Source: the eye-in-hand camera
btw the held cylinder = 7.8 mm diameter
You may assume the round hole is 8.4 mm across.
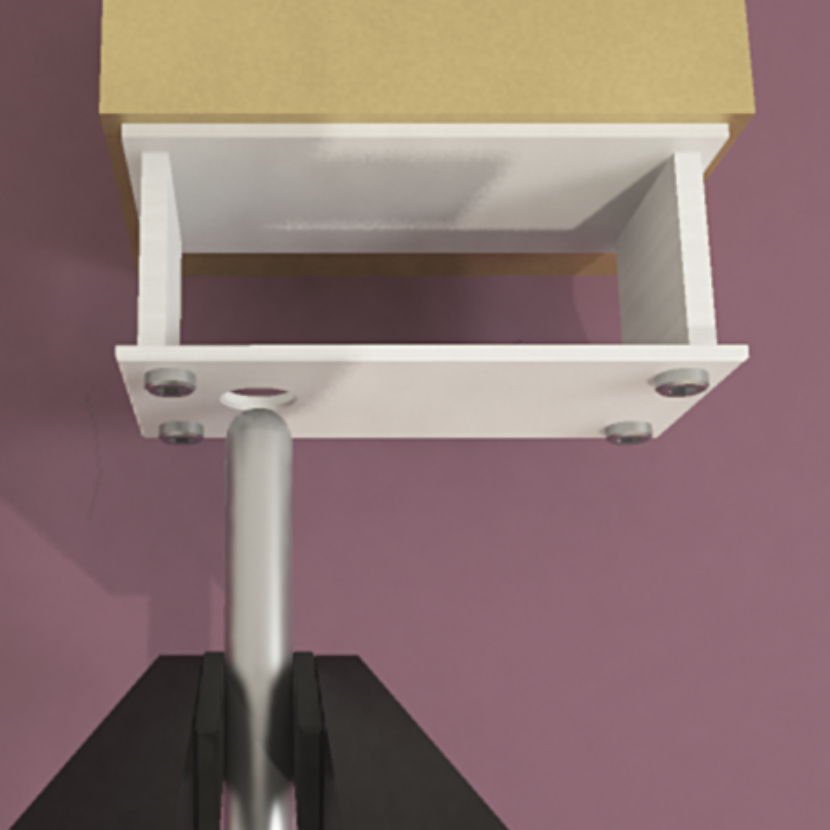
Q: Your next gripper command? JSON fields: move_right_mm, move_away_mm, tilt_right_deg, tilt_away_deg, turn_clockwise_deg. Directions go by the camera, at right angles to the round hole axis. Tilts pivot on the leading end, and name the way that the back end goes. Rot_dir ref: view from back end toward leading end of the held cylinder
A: {"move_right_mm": 0.0, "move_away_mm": 0.2, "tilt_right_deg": 0, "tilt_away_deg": 0, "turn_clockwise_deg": 0}
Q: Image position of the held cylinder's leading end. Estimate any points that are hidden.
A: [258, 409]
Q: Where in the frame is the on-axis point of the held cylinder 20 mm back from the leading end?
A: [258, 576]
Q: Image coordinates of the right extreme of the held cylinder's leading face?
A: [273, 409]
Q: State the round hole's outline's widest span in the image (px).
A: 70 px
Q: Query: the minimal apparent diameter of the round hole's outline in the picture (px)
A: 21 px
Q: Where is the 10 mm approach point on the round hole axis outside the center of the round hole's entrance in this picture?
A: [258, 481]
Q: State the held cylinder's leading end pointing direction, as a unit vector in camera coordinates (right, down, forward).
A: [0.00, -0.98, 0.22]
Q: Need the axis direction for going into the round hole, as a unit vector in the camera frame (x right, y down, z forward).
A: [0.00, -0.98, 0.22]
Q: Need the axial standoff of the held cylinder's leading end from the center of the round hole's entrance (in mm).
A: 1 mm
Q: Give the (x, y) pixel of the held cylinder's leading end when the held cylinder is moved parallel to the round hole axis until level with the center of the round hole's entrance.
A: [258, 399]
